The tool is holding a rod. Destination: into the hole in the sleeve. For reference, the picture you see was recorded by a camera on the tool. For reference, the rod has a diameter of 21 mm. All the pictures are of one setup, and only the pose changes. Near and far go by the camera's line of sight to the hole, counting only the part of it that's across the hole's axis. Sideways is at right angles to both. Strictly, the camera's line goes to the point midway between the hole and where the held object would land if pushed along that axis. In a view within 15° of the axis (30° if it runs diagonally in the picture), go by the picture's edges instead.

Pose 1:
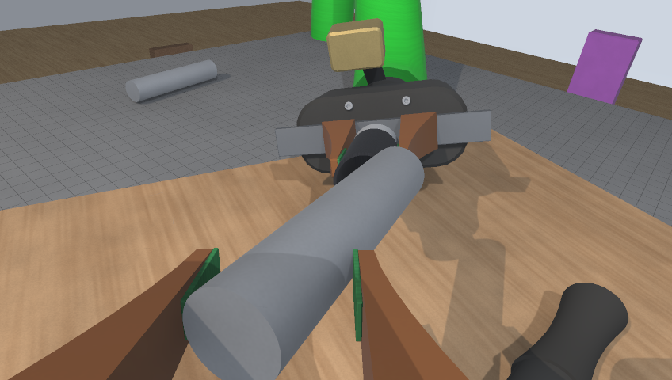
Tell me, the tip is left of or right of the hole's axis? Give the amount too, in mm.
right, 12 mm
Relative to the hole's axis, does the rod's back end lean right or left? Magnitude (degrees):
left, 14°
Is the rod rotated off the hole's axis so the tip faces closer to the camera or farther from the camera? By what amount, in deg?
closer, 4°
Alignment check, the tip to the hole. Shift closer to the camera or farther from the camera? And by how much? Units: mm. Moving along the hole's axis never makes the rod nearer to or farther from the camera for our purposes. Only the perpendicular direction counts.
farther, 9 mm
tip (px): (396, 173)

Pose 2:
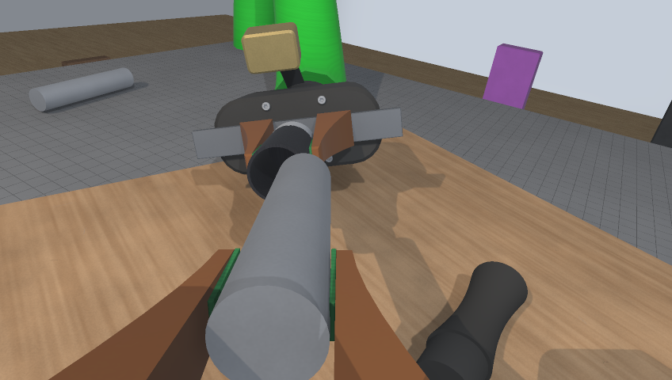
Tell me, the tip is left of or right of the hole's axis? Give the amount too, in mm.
right, 11 mm
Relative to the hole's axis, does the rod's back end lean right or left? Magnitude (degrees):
right, 1°
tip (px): (304, 179)
